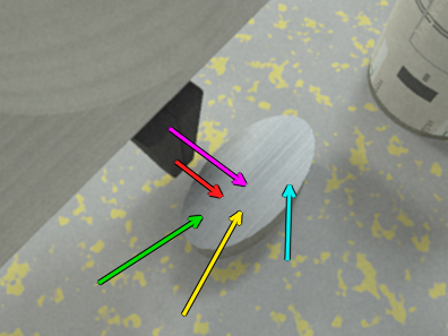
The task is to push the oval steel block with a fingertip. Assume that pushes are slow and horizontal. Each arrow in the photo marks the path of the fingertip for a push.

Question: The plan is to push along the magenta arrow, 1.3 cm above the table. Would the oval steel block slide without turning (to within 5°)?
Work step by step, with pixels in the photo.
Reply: The push goes from [170, 129] to [244, 183].
In the photo, it goes mostly right.
The center of mass is at [250, 187].
The push's line passes through the center of mass.
Pushing right, through the center of mass, slides it with almost no turn.
Answer: Yes.
